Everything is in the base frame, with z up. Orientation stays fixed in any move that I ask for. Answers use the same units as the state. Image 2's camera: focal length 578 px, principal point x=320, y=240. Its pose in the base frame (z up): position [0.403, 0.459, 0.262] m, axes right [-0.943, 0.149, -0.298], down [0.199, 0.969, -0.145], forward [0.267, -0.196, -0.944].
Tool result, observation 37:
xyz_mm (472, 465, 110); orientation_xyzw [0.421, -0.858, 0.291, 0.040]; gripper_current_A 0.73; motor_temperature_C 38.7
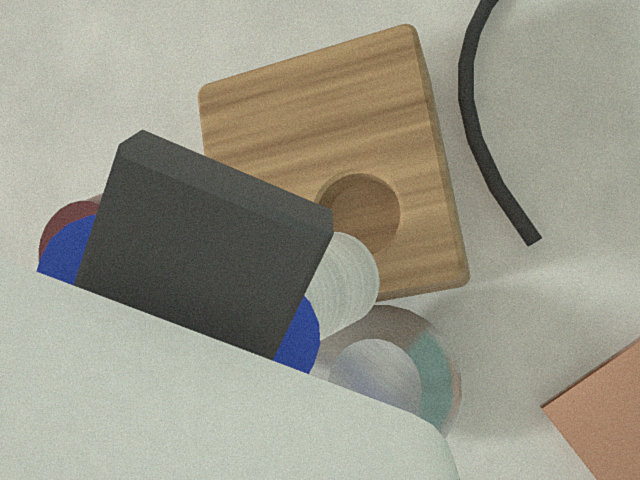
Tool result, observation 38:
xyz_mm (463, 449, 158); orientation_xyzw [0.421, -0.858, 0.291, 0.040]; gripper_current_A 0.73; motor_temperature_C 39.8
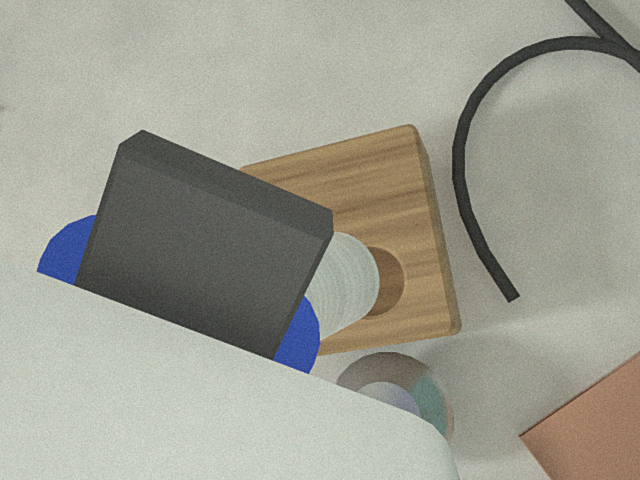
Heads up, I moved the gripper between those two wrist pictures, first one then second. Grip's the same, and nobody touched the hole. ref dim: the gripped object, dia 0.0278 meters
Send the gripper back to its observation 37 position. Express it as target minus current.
(9, 16, -48)
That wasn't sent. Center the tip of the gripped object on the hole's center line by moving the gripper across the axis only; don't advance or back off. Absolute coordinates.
(466, 445, 158)
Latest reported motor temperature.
39.8 C
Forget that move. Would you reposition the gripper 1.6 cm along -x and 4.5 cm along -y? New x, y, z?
(447, 404, 158)
